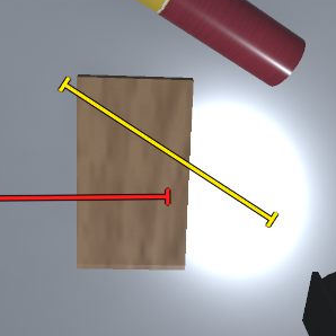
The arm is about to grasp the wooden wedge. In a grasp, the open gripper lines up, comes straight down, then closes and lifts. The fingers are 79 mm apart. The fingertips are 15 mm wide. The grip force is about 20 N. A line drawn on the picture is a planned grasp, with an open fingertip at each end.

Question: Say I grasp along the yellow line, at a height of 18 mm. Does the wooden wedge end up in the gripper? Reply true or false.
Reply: false
